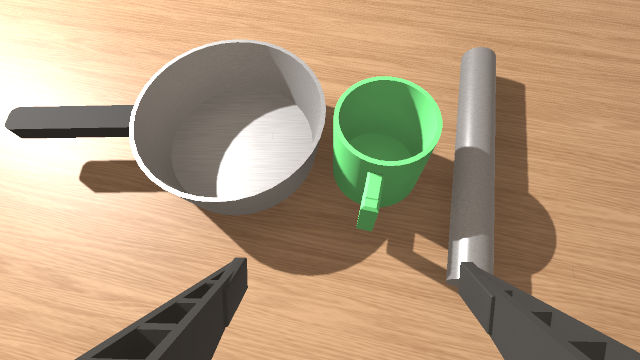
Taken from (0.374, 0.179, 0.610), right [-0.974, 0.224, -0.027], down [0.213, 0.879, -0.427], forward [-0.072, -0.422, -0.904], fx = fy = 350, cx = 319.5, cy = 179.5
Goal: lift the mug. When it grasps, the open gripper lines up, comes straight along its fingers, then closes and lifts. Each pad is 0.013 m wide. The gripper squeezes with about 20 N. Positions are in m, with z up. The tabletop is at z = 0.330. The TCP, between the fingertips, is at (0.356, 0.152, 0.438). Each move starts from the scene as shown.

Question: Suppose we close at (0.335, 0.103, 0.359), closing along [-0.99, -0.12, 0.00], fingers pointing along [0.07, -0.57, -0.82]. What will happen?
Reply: It's held firmly, and lifts cleanly.

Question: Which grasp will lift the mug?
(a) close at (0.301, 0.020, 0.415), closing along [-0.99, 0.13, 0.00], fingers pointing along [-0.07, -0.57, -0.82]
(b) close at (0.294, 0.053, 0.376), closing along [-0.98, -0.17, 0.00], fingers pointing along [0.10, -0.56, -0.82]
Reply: (b)

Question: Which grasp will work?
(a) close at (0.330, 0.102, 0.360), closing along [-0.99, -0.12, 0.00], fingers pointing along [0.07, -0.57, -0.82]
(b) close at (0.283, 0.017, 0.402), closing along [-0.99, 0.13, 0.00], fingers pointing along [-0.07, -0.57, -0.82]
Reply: (a)
